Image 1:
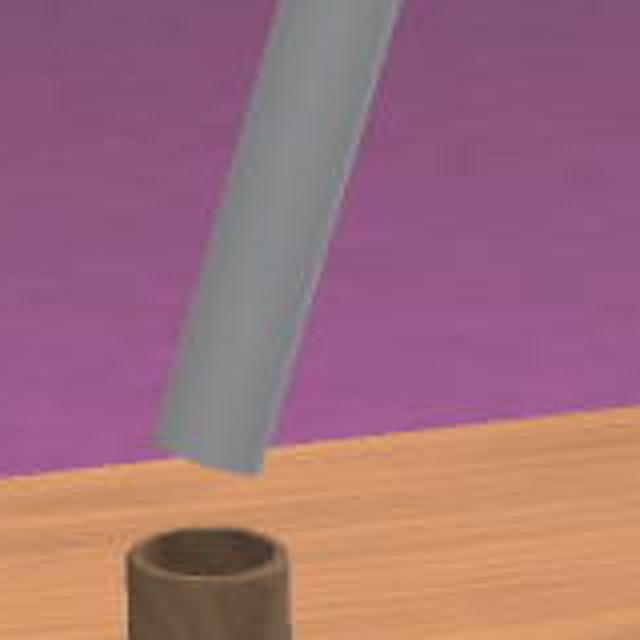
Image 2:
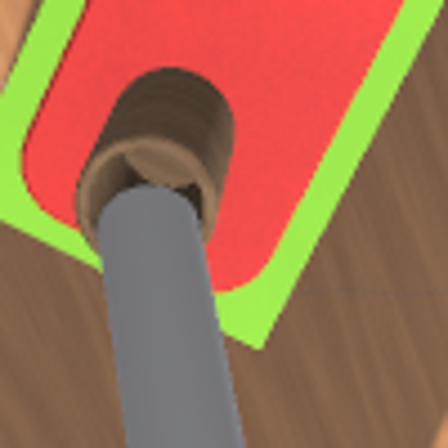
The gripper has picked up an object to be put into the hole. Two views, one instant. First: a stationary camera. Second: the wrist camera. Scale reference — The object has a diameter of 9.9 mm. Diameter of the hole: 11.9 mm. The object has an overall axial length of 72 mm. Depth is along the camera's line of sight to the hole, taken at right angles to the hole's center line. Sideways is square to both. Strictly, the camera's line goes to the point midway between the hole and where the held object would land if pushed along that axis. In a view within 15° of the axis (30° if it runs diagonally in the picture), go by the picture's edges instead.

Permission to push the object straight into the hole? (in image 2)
No. Tilt the object's tail end 15° left and 13° closer to the camera, pivoting on its leading end. Shift the object 1.0 mm left. Then push it straight in.
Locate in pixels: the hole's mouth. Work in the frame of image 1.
[207, 552]
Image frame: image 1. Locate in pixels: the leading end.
[206, 456]
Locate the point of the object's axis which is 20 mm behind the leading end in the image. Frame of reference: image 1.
[270, 237]
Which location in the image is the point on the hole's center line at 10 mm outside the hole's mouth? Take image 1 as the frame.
[204, 445]
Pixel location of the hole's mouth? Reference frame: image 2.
[145, 207]
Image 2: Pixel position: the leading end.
[148, 230]
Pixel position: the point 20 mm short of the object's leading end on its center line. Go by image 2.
[168, 349]
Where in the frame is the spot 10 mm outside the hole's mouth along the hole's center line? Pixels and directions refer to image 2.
[136, 233]
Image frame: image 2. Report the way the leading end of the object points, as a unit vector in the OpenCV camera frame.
[-0.16, -0.68, 0.71]
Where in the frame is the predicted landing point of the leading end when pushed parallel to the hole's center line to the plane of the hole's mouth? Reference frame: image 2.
[155, 208]
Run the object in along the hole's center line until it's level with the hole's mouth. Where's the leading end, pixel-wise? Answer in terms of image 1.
[208, 548]
